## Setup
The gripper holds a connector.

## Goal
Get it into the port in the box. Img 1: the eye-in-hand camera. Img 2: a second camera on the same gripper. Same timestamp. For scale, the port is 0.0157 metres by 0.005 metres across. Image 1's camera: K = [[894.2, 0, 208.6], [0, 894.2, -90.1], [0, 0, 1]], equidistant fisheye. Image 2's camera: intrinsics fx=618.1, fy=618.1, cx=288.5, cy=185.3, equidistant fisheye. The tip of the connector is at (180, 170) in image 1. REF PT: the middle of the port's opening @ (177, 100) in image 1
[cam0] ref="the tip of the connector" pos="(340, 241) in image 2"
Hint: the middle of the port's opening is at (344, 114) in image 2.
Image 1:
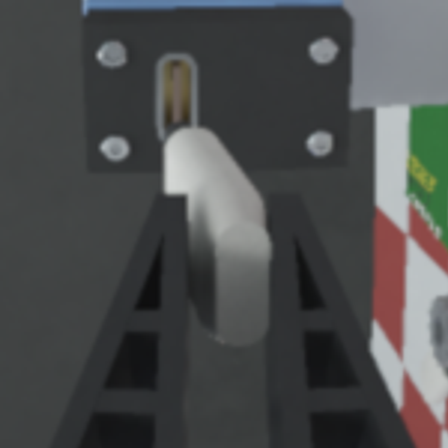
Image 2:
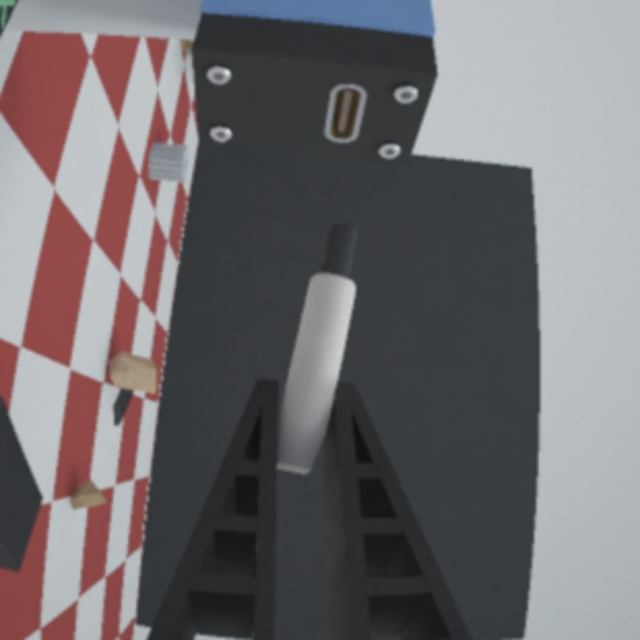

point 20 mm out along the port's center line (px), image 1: (179, 143)
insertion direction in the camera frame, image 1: [-0.05, -0.14, 0.99]
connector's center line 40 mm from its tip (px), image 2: (291, 463)
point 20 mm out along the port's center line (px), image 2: (342, 191)
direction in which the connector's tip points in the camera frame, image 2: [0.22, -0.84, 0.49]
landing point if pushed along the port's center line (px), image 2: (344, 115)
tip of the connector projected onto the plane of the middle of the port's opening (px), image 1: (177, 99)
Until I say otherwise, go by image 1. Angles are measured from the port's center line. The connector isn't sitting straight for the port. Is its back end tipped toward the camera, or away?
Toward
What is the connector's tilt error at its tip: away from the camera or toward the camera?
The tip is off by 6° away from the camera.
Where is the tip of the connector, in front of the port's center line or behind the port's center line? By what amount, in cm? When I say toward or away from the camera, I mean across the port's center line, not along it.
in front, 0.02 cm
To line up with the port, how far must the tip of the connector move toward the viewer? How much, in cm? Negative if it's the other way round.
-0.02
